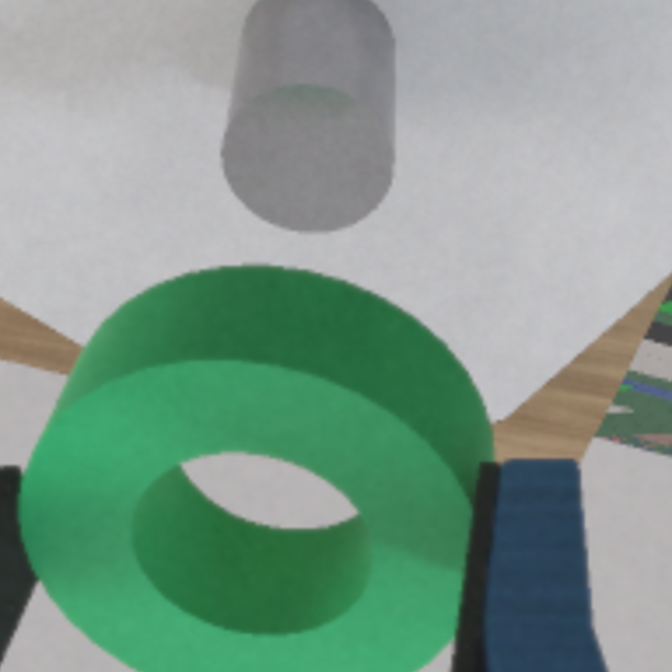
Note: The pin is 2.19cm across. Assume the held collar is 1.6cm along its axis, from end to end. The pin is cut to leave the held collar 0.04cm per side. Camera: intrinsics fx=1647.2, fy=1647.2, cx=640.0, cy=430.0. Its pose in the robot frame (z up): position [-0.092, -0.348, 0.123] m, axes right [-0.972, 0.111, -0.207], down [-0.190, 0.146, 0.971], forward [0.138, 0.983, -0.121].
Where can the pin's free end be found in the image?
(308, 161)

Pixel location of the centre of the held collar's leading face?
(283, 444)

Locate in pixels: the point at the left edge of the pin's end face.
(221, 150)

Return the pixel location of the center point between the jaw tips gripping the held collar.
(259, 509)

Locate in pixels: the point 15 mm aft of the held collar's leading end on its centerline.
(255, 540)

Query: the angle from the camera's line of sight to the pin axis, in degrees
31°

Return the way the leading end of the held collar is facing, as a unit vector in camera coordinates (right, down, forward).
[0.01, -0.60, 0.80]

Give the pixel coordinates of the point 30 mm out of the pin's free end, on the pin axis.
(296, 295)

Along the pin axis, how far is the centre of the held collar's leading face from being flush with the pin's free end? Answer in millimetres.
56.9 mm

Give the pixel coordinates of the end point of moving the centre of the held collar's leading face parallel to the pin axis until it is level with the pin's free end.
(310, 159)

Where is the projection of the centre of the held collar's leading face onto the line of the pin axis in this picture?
(282, 446)

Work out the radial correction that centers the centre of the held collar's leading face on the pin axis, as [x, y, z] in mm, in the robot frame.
[0.2, 0.2, 0.2]

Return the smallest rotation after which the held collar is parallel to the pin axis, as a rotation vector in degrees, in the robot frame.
[-2, -4, -5]

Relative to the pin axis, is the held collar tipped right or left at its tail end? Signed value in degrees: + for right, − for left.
-7

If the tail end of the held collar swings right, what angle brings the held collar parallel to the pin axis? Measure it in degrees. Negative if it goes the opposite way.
7

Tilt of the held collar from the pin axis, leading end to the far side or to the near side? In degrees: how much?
far side, 1°

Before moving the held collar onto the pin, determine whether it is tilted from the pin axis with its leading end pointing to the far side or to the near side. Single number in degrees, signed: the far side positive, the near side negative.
1
